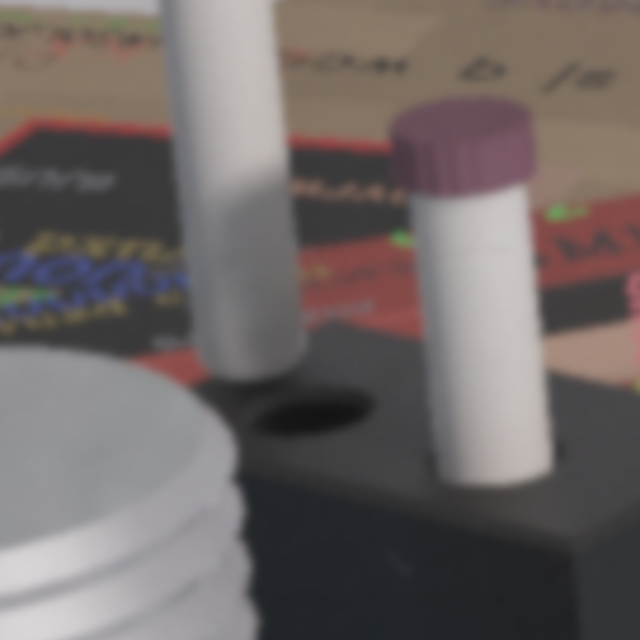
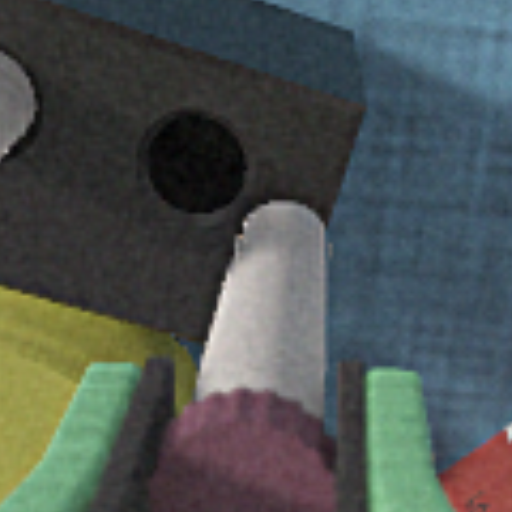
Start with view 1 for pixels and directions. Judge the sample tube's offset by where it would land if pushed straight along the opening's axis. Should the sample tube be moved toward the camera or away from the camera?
toward the camera
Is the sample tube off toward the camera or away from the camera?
away from the camera
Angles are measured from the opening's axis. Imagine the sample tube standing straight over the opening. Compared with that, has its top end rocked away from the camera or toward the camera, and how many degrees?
Toward the camera, 1.9 degrees.
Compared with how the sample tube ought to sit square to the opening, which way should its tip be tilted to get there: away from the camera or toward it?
Toward it
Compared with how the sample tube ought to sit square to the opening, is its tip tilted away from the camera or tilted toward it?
Away from the camera
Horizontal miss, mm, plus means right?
-5 mm
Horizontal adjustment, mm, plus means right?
5 mm
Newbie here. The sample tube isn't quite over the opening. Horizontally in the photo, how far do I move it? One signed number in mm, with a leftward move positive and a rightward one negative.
-5 mm
